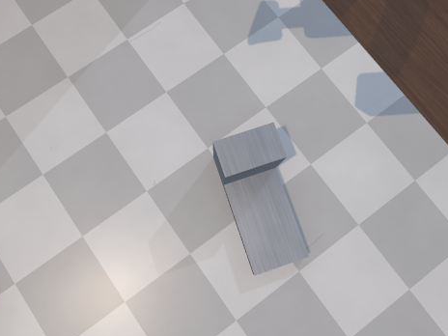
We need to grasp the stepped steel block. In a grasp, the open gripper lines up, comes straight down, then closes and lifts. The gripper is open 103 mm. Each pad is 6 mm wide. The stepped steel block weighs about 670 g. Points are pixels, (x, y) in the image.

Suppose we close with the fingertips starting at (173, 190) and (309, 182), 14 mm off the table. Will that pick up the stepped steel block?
No.
